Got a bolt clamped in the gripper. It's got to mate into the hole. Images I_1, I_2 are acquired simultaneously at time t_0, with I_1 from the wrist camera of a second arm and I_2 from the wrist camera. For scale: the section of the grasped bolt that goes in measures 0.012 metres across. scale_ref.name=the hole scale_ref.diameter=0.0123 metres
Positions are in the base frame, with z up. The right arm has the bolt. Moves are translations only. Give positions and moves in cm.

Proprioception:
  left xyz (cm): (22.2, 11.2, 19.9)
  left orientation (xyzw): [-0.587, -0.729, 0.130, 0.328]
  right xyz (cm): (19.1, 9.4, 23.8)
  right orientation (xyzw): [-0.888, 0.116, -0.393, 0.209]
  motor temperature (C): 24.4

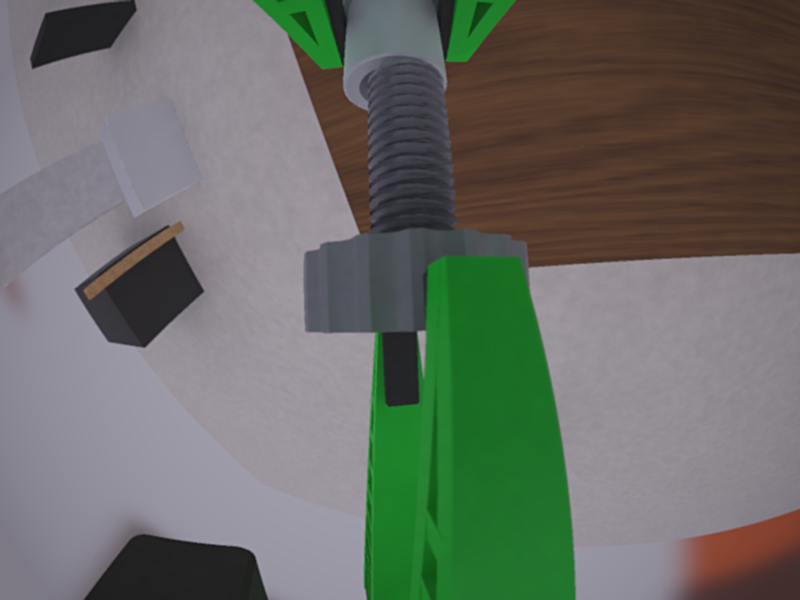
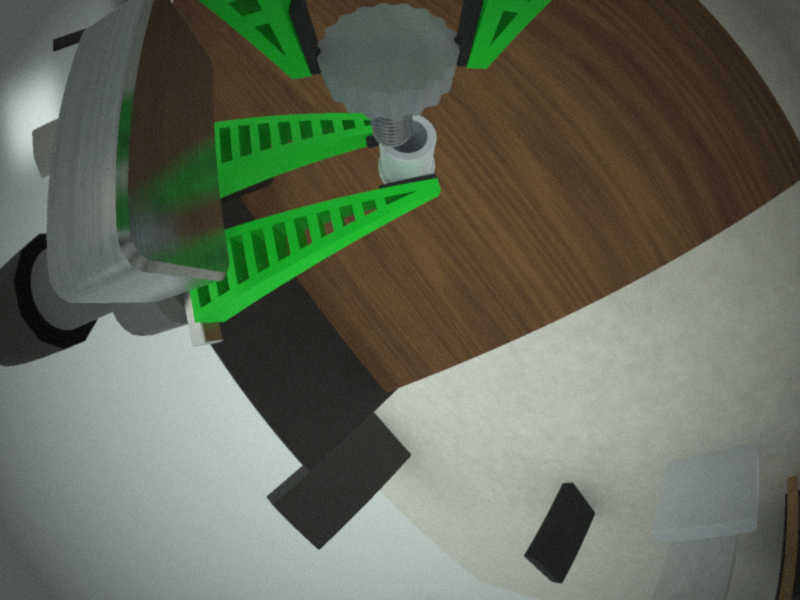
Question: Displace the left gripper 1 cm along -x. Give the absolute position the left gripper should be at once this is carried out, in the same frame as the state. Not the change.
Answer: (21.2, 11.2, 19.9)
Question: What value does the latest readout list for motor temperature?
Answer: 24.4 C
